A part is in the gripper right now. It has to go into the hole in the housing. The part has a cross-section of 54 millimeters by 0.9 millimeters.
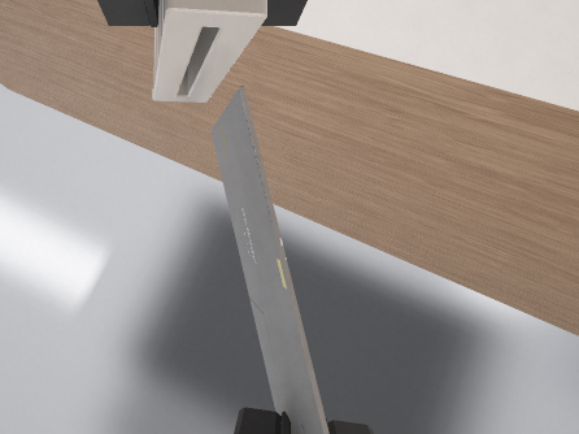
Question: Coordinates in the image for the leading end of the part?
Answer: (223, 113)

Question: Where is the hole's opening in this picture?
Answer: (193, 71)

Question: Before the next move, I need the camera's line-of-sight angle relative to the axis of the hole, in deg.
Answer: 74.3

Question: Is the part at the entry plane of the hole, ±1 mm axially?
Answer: No

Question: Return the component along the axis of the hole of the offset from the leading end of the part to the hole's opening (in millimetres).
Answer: 9.4

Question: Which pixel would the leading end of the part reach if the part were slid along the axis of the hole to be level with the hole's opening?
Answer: (223, 74)

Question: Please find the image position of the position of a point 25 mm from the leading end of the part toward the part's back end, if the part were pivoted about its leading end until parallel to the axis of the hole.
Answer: (223, 221)

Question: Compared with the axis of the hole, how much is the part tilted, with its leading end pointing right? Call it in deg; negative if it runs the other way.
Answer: -13.3

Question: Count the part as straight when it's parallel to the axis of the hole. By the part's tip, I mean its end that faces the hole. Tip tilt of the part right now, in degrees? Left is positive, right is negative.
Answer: +13.3°

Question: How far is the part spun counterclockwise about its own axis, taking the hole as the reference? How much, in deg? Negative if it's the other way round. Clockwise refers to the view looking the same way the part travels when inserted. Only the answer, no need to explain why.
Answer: +3.5

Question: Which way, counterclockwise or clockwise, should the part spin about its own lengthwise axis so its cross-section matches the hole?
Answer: Clockwise

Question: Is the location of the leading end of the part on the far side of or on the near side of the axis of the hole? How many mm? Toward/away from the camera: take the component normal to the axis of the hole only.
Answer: 2.2 mm to the far side

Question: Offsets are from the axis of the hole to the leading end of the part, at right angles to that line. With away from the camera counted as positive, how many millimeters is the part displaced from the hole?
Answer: 2.2 mm

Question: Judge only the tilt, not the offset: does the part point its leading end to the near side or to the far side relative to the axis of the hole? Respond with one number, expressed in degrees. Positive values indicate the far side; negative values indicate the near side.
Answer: -1.4

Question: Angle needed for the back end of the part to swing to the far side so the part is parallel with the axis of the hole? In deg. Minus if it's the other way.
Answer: -1.4
